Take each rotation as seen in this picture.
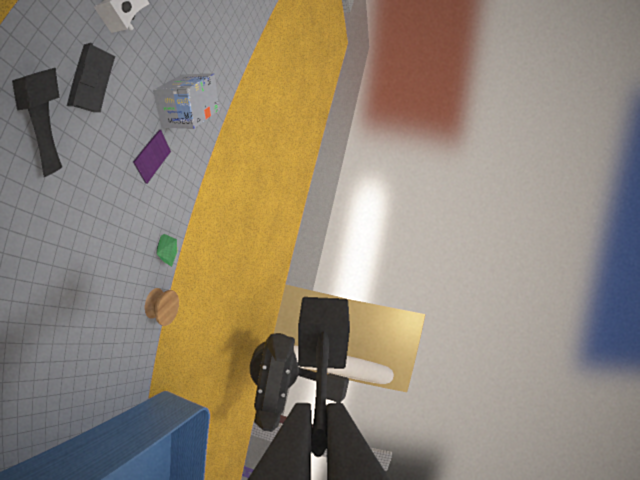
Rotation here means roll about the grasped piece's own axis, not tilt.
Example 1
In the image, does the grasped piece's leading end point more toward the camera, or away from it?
away
